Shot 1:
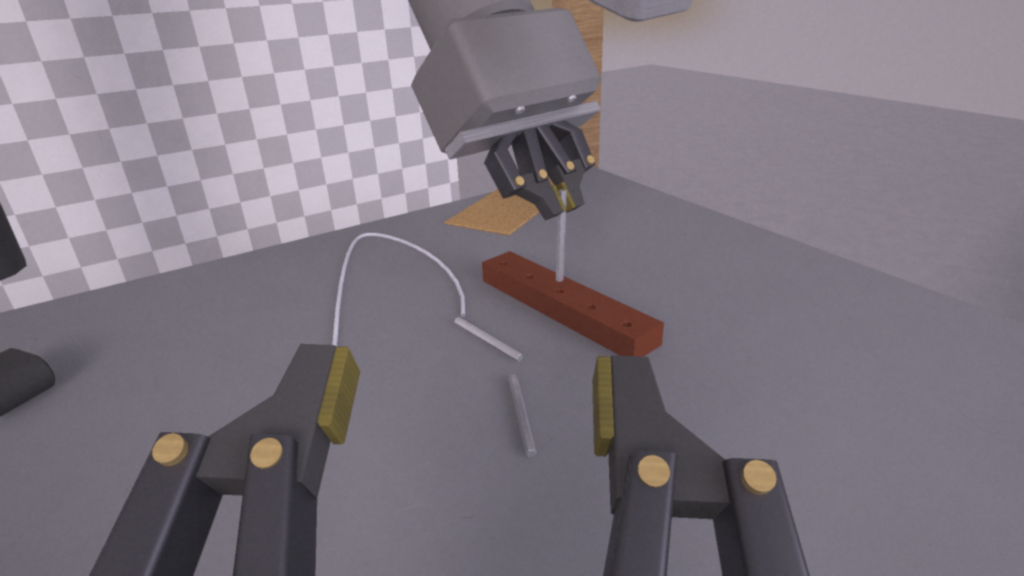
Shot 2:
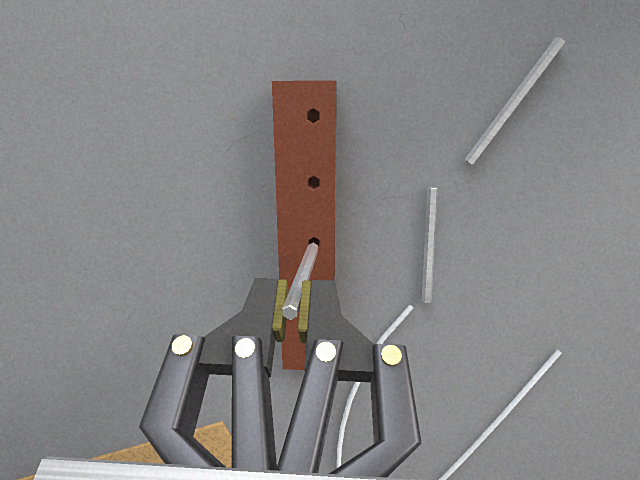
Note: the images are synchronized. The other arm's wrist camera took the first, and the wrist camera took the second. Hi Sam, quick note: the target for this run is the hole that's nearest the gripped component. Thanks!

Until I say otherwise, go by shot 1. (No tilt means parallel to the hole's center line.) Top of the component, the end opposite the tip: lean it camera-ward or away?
Camera-ward
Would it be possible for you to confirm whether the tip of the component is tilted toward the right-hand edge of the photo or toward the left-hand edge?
It is tilted toward the left-hand edge.
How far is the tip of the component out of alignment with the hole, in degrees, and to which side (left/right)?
2 degrees, left
